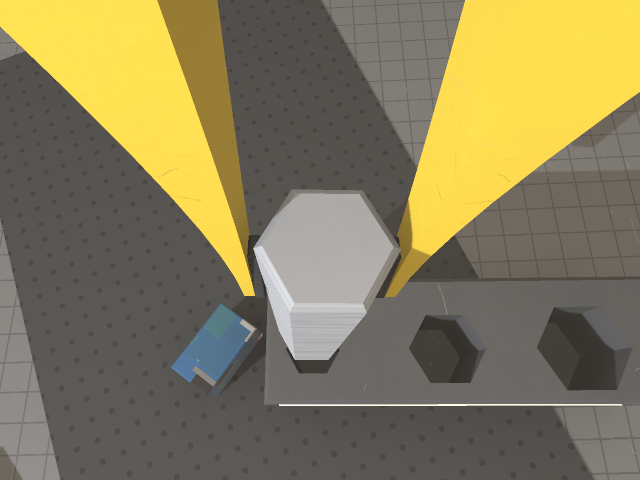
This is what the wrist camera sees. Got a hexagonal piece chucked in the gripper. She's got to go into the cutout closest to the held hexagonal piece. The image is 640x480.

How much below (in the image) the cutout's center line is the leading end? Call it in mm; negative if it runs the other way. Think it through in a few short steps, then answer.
Leading end at (311, 331), cutout at (313, 349)
Gap along the axis ≈ 38.7 mm
Pushed straight in, it lands at (316, 344)
Its miss has a component of 4.8 px up in the image
Scale that way ≈ 2.41 px/mm
Offset = 4.8 / 2.41 = 2.0 mm
Answer: -2.0
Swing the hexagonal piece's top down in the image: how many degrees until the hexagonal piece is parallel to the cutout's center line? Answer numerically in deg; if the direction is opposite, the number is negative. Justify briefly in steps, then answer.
Leading end at (311, 331)
50 mm back along its center line: (316, 305)
If it were straight, that would be at (300, 303)
The difference has a component of 2.2 px down in the image
At about 4.03 px/mm, that's 2.2 / 4.03 = 0.5 mm
Its top leans asin(0.5 / 50) = 1° that way, so its leading end points up in the image
Answer: -1
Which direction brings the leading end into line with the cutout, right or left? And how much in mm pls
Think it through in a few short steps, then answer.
Leading end at (311, 331), cutout at (313, 349)
Gap along the axis ≈ 38.7 mm
Pushed straight in, it lands at (316, 344)
Its miss has a component of 3.6 px right
Scale that way ≈ 2.37 px/mm
Offset = 3.6 / 2.37 = 1.5 mm
Answer: left, 1.5 mm
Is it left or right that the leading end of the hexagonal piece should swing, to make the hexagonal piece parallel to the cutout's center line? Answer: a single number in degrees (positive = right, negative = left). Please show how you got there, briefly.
Leading end at (311, 331)
50 mm back along its center line: (316, 305)
If it were straight, that would be at (300, 303)
The difference has a component of 16.1 px right
At about 4.06 px/mm, that's 16.1 / 4.06 = 4.0 mm
Its top leans asin(4.0 / 50) = 5° that way, so its leading end points left
Answer: 5
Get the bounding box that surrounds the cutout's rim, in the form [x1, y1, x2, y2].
[287, 325, 338, 373]
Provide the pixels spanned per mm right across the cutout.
2.4
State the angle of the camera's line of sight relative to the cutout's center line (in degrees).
6°
